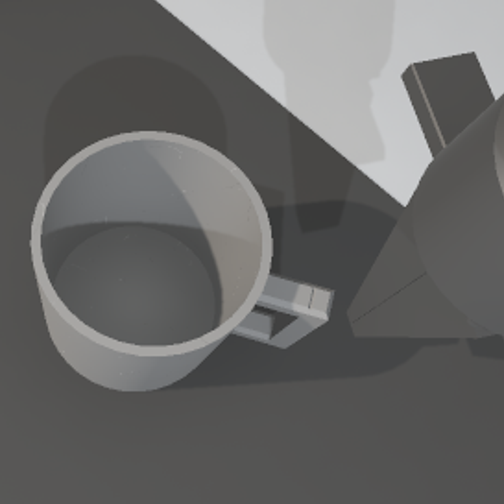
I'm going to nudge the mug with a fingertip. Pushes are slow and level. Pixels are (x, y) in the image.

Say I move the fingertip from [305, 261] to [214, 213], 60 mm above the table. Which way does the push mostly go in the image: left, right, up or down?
left

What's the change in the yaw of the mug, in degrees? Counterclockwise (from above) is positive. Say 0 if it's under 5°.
22
